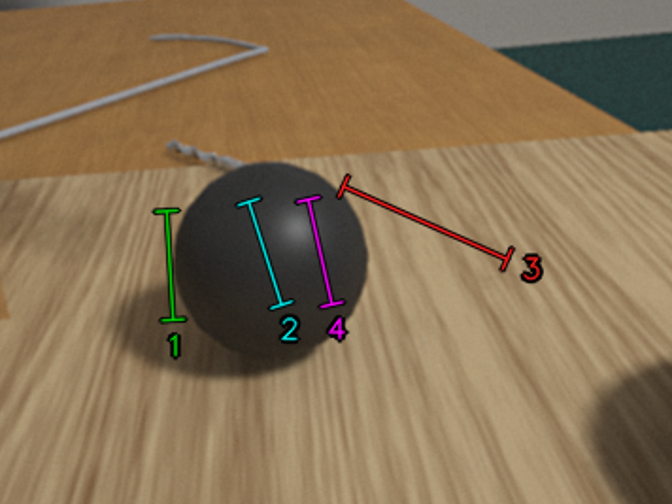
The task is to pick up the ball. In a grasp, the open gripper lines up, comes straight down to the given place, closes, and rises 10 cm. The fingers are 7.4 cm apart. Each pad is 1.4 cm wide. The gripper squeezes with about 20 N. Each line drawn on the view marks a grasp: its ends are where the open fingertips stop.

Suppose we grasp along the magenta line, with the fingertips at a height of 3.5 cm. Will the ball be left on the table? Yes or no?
No
